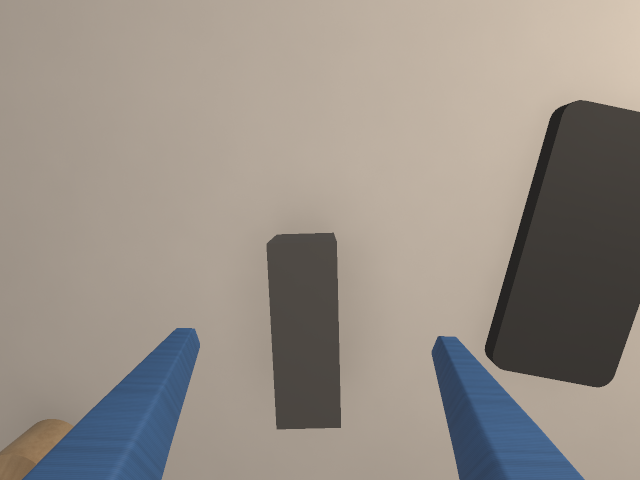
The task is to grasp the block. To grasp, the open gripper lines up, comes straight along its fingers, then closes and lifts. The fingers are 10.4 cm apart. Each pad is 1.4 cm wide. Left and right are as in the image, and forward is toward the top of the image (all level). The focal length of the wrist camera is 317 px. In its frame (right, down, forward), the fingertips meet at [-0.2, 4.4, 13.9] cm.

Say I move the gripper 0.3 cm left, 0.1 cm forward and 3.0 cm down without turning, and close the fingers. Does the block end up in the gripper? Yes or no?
Yes
